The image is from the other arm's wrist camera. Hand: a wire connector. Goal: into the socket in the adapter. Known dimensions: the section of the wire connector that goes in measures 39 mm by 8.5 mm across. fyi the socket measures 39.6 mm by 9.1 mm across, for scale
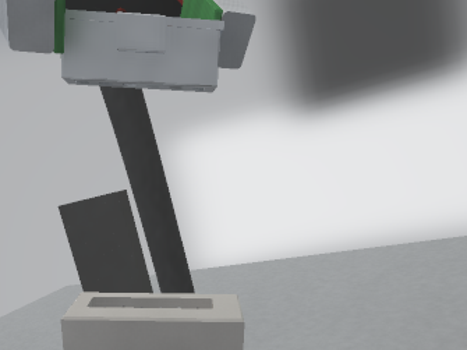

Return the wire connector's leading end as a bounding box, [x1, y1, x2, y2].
[60, 77, 217, 92]
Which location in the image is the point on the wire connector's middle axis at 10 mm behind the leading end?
[141, 43]
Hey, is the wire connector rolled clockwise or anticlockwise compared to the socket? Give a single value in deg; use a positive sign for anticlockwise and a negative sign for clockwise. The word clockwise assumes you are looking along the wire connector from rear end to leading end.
6
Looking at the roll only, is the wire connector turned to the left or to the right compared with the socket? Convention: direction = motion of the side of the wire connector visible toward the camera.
Right
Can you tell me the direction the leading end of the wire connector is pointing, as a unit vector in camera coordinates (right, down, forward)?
[-0.04, 0.97, 0.22]
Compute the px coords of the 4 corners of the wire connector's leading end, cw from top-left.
[60, 77], [217, 87], [213, 92], [67, 84]
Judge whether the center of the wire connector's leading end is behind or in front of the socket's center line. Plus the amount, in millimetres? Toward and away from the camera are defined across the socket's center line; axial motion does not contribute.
In front, 8 mm
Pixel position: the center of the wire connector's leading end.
[140, 85]
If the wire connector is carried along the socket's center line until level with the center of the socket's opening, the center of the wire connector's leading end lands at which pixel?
[146, 312]
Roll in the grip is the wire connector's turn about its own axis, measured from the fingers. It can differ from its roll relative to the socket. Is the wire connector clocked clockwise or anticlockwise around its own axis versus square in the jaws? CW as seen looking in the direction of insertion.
Clockwise
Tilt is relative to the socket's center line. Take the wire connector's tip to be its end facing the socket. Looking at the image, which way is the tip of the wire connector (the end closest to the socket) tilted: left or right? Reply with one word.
left
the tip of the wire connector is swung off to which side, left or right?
left
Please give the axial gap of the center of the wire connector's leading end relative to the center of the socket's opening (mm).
63 mm
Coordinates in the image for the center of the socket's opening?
[151, 302]
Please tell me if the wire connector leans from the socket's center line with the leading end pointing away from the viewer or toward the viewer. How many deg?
Toward, 5 degrees
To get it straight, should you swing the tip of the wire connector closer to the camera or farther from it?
farther
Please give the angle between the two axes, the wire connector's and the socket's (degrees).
5 degrees
